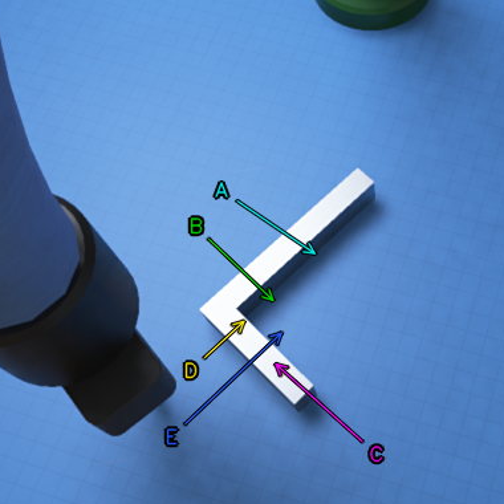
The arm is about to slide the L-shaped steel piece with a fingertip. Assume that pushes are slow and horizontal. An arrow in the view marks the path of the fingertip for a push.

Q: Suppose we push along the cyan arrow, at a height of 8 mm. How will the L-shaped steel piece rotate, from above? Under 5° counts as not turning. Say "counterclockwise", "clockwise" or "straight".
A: clockwise
